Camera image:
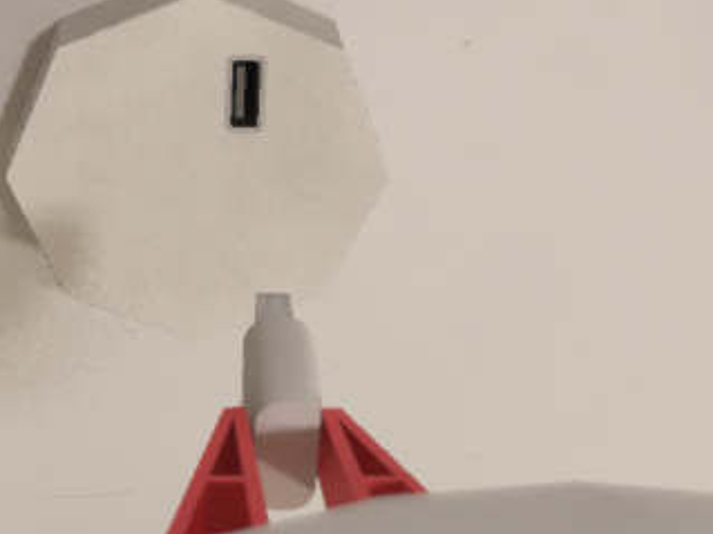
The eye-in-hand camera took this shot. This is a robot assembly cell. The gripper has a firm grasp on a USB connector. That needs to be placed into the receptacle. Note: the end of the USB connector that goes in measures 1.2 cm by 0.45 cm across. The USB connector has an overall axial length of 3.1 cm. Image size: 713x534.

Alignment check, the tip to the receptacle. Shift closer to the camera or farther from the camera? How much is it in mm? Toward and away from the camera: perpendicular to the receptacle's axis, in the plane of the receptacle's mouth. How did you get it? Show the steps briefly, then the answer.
Tip at (271, 332), receptacle at (245, 94)
Gap along the axis ≈ 77.9 mm
Pushed straight in, it lands at (246, 102)
Its miss has a component of 8.4 px farther from the camera
Scale that way ≈ 5.29 px/mm
Offset = 8.4 / 5.29 = 1.6 mm
So: closer, 1.6 mm

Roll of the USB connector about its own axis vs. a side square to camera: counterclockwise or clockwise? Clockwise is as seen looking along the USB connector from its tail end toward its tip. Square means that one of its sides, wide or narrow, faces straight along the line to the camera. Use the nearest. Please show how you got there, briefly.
Across its tip, its midline runs from (254, 332) to (288, 333)
Square to the camera, that would run from (254, 334) to (288, 330)
So it's rolled about 8° clockwise
So: clockwise

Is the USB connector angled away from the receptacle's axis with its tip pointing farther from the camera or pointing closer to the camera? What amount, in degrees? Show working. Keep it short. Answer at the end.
Tip at (271, 332)
30 mm back along its center line: (285, 451)
If it were straight, that would be at (285, 469)
The difference has a component of 17.4 px closer to the camera
At about 7.03 px/mm, that's 17.4 / 7.03 = 2.5 mm
Its tail end leans asin(2.5 / 30) = 5° that way, so its tip points farther from the camera
So: farther, 5°

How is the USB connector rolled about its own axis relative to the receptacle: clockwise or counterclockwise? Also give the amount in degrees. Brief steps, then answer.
Across its tip, its midline runs from (254, 332) to (288, 333)
Matched to the receptacle, that would run from (254, 332) to (288, 333)
So it's rolled about 0°
So: 0°
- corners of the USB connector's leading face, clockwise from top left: (255, 291), (290, 292), (286, 373), (252, 372)
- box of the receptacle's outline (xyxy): [230, 60, 261, 127]
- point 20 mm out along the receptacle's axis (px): (250, 141)
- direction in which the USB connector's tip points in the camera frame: [-0.01, -0.45, 0.89]
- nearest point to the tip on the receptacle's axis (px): (270, 322)
